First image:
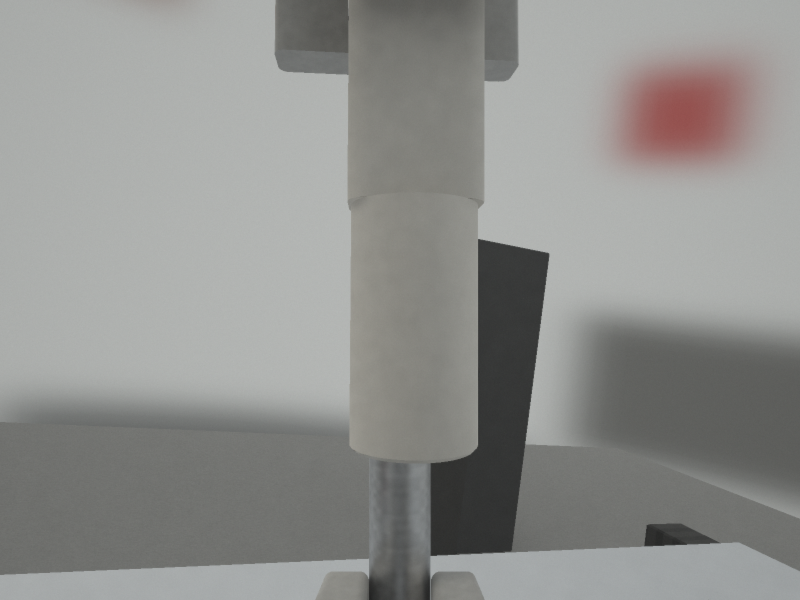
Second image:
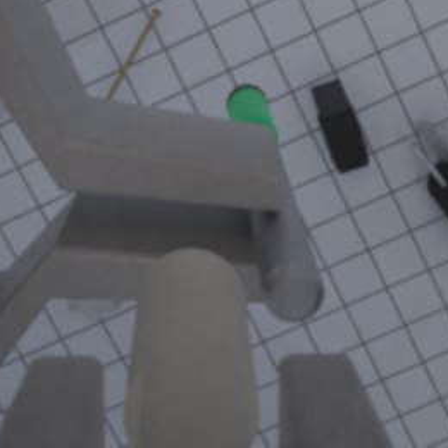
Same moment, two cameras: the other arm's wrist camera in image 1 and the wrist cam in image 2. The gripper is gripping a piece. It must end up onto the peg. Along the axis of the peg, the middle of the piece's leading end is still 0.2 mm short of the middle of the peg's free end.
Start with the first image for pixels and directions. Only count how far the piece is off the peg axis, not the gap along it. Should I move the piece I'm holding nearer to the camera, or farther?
I should move it farther.
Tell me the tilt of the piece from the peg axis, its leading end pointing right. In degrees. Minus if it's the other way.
0
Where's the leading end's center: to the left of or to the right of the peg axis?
right
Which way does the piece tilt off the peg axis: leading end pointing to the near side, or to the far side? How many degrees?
0°
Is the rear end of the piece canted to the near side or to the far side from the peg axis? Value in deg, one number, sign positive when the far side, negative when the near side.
0
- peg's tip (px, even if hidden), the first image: [399, 423]
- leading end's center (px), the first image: [413, 446]
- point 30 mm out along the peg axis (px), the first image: [399, 118]
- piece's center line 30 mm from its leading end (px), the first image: [415, 74]
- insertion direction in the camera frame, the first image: [0.00, 1.00, -0.02]
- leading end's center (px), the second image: [191, 299]
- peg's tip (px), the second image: [294, 296]
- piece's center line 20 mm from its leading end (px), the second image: [191, 420]
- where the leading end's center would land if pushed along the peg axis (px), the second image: [191, 298]
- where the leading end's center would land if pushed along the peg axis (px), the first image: [413, 449]
